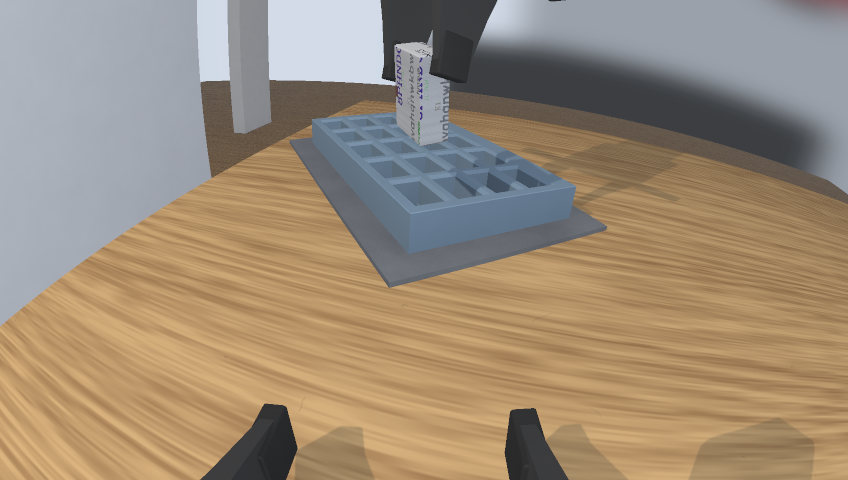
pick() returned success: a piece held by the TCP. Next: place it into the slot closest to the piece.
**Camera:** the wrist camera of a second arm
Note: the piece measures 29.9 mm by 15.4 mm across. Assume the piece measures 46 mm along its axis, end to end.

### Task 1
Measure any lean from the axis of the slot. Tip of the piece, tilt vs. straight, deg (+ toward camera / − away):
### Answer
-9°
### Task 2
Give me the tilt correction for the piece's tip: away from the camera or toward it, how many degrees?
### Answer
Toward the camera, 9°
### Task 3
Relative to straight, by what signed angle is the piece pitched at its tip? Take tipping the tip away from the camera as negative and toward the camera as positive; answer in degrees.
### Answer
-9°
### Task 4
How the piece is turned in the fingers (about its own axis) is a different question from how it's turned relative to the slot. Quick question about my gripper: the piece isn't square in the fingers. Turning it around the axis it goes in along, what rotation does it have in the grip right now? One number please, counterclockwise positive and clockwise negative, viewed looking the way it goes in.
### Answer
-13°
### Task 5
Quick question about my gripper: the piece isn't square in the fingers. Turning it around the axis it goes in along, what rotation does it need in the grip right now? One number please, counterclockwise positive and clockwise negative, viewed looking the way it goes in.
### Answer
13°
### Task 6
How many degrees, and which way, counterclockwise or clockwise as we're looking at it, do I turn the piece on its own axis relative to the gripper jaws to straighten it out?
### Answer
13 degrees counterclockwise
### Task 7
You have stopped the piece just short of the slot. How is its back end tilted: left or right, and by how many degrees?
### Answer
Left, 3°
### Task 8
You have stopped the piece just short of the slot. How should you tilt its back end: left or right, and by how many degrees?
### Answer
Right, 3°
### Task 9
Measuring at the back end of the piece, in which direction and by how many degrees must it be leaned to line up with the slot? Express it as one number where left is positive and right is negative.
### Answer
-3°
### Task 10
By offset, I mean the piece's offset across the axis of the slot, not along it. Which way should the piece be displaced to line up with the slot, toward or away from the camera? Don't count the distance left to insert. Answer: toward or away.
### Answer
toward
